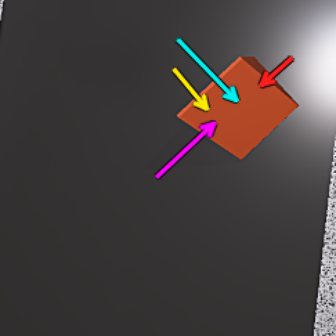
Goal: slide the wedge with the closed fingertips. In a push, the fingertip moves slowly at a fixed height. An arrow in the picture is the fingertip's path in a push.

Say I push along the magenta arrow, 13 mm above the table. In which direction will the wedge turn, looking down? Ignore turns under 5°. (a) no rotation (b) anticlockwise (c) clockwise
a
